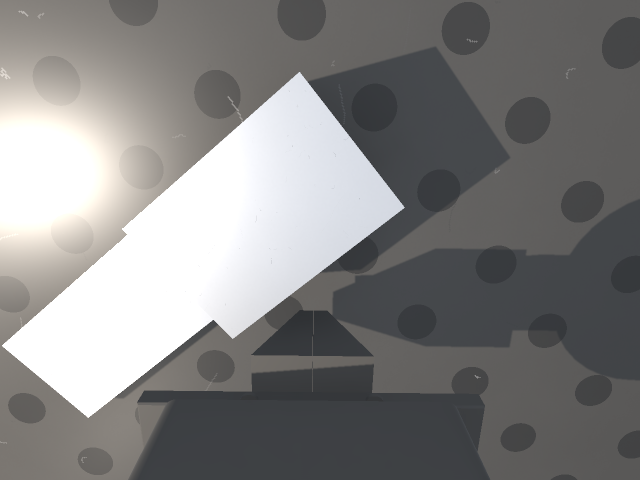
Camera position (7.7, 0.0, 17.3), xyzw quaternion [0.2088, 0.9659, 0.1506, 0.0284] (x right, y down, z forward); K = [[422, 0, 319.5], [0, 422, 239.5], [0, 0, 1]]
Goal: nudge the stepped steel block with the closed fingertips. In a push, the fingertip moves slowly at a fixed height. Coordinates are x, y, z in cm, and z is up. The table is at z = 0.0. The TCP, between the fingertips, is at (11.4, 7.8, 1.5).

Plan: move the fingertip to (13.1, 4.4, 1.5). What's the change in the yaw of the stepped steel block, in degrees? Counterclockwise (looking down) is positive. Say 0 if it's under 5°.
-20
